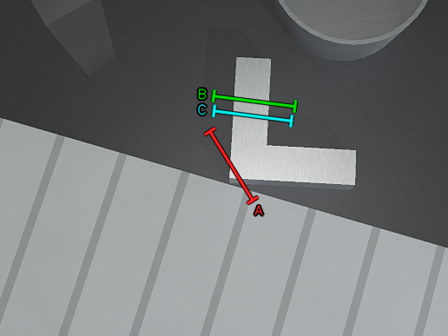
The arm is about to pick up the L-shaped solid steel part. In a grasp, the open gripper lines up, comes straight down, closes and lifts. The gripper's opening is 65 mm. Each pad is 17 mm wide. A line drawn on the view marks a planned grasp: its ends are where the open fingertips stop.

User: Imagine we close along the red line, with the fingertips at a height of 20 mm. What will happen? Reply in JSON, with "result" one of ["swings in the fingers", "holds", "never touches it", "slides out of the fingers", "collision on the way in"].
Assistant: {"result": "slides out of the fingers"}
